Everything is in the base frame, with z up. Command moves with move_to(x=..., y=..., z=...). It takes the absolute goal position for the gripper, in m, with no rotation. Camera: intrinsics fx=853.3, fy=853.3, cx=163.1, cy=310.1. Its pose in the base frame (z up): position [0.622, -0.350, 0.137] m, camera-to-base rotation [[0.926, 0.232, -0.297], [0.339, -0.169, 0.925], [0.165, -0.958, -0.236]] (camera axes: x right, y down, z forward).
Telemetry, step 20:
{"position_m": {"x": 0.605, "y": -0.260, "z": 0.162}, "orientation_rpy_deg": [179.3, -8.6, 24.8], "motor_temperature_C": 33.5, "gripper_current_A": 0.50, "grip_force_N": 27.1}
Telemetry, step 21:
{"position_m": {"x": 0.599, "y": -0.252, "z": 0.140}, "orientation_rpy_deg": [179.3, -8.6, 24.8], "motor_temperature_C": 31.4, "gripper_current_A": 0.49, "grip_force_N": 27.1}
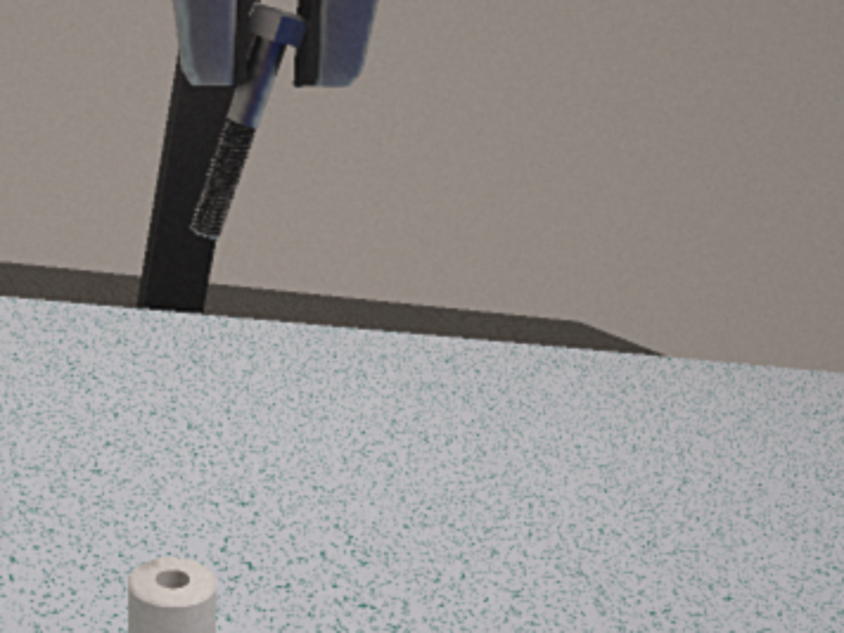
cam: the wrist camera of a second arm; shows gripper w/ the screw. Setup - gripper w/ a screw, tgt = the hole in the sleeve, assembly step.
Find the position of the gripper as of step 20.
{"x": 0.605, "y": -0.260, "z": 0.162}

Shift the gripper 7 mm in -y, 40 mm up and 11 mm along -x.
move_to(x=0.588, y=-0.259, z=0.180)
